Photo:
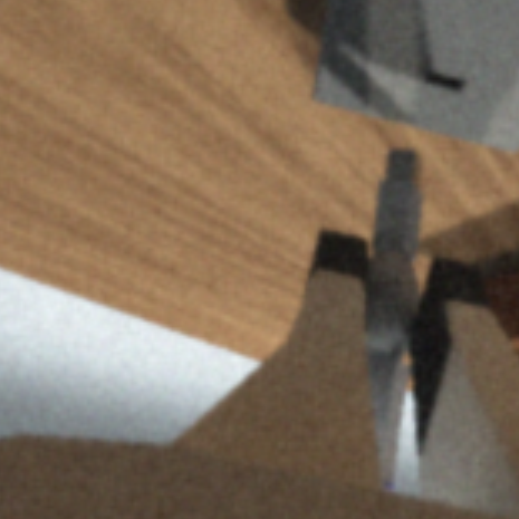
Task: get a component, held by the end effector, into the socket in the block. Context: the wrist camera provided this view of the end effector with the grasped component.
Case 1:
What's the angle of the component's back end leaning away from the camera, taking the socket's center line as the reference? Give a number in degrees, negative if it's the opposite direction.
0
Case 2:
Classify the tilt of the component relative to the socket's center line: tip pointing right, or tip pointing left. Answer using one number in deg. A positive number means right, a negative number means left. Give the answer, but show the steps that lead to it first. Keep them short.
Tip at [405, 152]
30 mm back along its center line: [384, 336]
If it were straight, that would be at [366, 333]
The difference has a component of 18.6 px right
At about 6.25 px/mm, that's 18.6 / 6.25 = 3.0 mm
Its back end leans asin(3.0 / 30) = 6° that way, so its tip points left
=> -6
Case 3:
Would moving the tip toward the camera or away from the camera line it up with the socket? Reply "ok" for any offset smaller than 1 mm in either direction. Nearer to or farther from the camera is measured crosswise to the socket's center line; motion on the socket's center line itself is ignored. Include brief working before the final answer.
Tip at [405, 152], socket at [445, 81]
Gap along the axis ≈ 4.0 mm
Pushed straight in, it lands at [411, 128]
Its miss has a component of 53.6 px away from the camera
Scale that way ≈ 2.04 px/mm
Offset = 53.6 / 2.04 = 26.3 mm
=> toward
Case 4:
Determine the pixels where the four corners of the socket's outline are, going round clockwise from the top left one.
[431, 71], [465, 80], [459, 91], [426, 82]
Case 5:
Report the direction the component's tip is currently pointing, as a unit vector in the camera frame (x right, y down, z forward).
[0.11, -0.99, 0.04]
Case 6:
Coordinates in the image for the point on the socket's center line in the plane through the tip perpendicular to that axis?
[439, 109]
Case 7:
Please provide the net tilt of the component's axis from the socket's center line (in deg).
6°
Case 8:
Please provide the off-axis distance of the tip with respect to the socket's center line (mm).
26.5 mm
